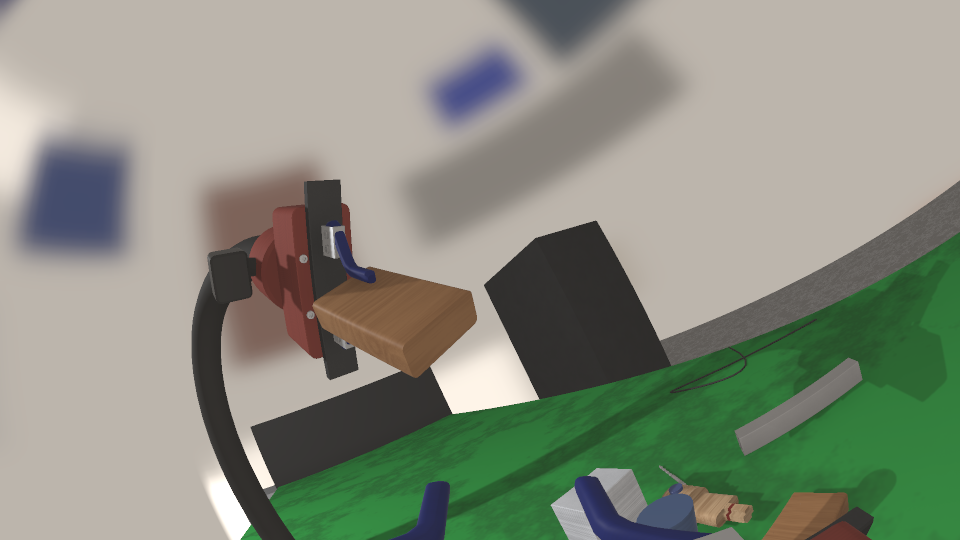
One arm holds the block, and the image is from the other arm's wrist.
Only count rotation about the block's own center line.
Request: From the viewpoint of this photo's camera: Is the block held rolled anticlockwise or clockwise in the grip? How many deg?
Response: 17.7° anticlockwise
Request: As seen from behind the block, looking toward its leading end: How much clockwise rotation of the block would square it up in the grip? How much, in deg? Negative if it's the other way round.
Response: -17.7
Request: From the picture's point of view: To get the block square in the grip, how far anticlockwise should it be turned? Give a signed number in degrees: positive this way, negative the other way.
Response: -17.7
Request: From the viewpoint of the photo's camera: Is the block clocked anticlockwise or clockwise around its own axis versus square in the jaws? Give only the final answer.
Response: Anticlockwise
